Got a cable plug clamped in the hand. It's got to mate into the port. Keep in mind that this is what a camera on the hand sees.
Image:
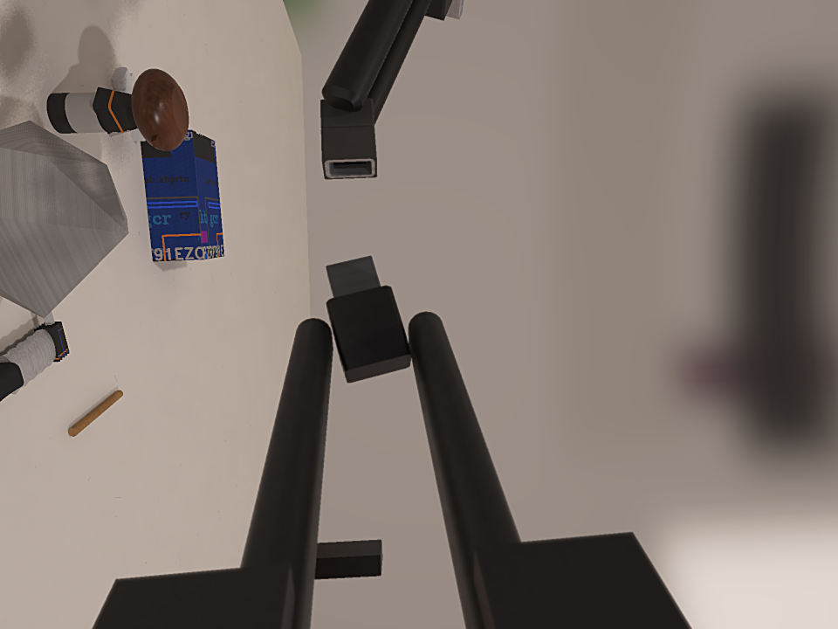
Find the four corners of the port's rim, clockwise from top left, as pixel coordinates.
[327, 162], [371, 160], [371, 174], [329, 176]
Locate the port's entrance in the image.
[350, 168]
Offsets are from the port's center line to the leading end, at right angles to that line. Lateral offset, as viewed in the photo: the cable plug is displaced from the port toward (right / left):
Left
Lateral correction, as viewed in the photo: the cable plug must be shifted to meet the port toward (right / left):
Right
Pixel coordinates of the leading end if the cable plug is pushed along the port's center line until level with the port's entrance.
[344, 151]
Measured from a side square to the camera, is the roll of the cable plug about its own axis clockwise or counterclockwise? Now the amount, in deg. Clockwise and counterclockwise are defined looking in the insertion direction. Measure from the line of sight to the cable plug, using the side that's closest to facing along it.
5° clockwise
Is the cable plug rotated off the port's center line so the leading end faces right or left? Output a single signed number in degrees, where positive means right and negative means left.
-12
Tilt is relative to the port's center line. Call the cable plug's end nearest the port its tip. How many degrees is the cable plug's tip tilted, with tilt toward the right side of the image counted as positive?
-12°
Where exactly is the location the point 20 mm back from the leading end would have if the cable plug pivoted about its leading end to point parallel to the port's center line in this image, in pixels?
[352, 334]
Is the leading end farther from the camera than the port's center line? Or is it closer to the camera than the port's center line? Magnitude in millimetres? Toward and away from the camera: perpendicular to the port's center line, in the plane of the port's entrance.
7.6 mm closer
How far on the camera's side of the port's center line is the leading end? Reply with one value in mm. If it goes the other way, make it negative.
7.6
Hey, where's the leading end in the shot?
[349, 265]
